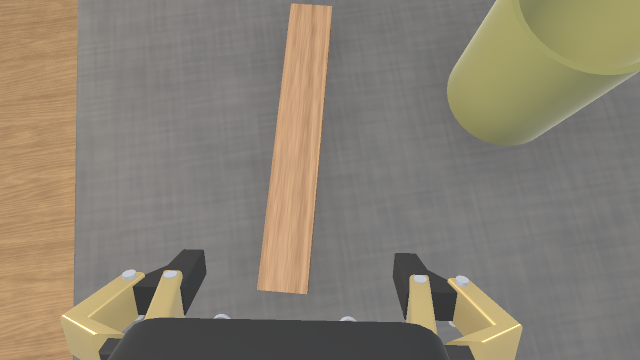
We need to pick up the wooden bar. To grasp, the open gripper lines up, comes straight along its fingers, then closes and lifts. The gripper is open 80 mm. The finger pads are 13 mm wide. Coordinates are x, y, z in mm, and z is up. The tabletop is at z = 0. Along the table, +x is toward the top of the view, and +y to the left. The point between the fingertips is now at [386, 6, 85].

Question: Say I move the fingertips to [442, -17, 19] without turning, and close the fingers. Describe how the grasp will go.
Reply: A finger hits the wooden bar on the way in.

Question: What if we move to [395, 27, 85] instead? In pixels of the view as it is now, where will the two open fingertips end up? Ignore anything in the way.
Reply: [157, 242] and [343, 245]
